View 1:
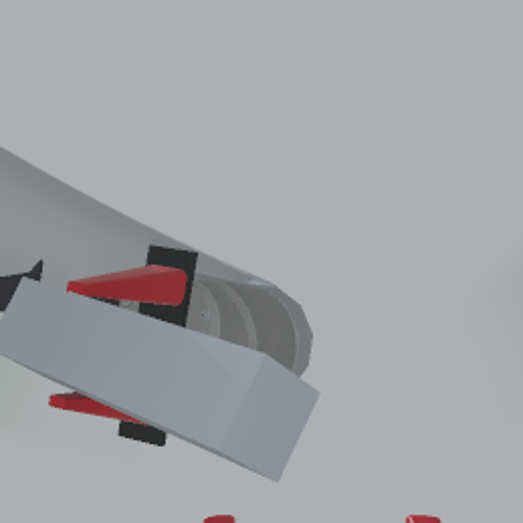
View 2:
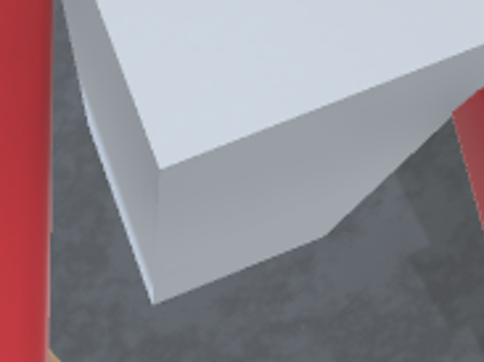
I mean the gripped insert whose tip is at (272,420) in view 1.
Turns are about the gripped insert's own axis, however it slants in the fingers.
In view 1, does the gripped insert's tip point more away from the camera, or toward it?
Toward
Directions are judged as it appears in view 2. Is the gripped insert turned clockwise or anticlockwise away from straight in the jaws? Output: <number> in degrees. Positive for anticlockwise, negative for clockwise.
20
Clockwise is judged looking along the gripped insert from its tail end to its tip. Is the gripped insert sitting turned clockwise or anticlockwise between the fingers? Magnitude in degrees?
20° anticlockwise
